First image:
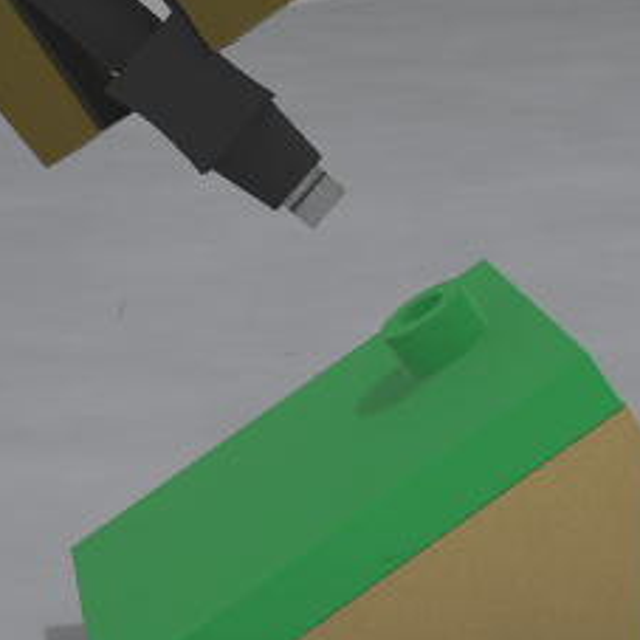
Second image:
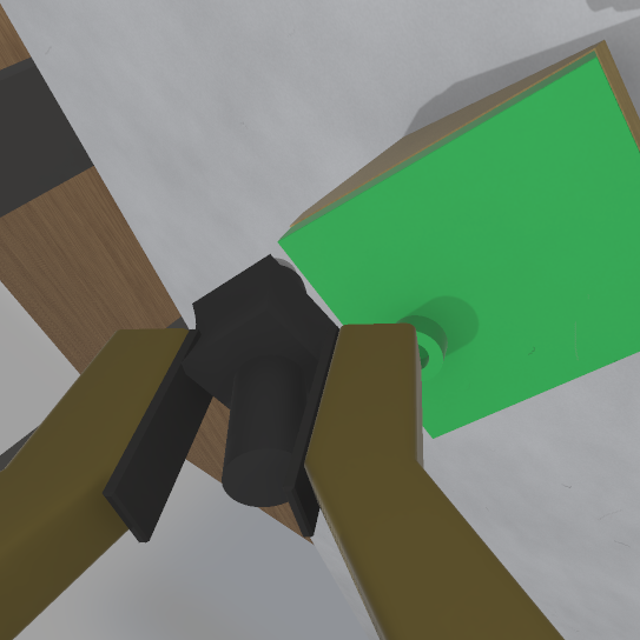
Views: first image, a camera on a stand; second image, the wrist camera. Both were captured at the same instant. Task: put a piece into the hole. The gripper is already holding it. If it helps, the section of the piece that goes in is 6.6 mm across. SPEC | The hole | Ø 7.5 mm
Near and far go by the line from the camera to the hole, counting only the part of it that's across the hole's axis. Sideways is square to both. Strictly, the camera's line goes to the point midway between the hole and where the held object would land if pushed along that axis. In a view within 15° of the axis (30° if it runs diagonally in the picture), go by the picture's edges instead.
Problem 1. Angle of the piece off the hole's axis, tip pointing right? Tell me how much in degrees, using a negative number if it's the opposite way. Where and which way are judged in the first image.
15

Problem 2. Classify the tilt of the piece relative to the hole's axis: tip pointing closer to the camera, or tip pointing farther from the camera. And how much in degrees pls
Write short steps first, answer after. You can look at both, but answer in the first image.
If it were straight, the piece would be seen about 77° from end-on
It's seen about 89° from end-on
Its tail end leans 89 - 77 = 12° farther from the camera, so its tip points closer to the camera
Answer: 12° closer

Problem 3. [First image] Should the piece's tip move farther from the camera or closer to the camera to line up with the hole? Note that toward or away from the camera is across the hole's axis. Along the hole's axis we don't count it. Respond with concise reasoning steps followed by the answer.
The first image: tip at (330, 210), hole at (420, 309)
The second image: tip at (276, 275), hole at (412, 357)
Let g be the gap along the axis, d the offset away from the first image's camera, and s the offset to the right in the first image
s ≈ -2.4 mm
In the first image it looks 16.5 mm out along the axis: 0.96 g + 0.28 d = 16.5
In the second image it looks -25.4 mm across the axis (right is positive): 0.75 d - 0.66 s = -25.4
Solving: g = 27.7 mm, d = -36.0 mm
Answer: farther

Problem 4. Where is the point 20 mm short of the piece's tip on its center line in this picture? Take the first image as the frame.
(206, 104)

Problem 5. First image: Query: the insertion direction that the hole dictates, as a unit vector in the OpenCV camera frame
[0.52, 0.78, 0.36]

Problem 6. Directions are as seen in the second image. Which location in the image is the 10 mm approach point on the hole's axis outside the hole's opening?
(404, 381)

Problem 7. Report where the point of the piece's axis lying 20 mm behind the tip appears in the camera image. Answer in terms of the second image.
(272, 341)

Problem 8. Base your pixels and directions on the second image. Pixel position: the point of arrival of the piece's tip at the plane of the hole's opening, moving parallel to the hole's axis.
(327, 216)

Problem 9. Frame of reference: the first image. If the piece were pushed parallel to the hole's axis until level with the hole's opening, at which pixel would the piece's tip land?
(451, 384)

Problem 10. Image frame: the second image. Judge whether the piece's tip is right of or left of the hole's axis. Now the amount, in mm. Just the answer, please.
29.6 mm left

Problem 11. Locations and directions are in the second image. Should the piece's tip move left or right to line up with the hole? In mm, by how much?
29.6 mm right
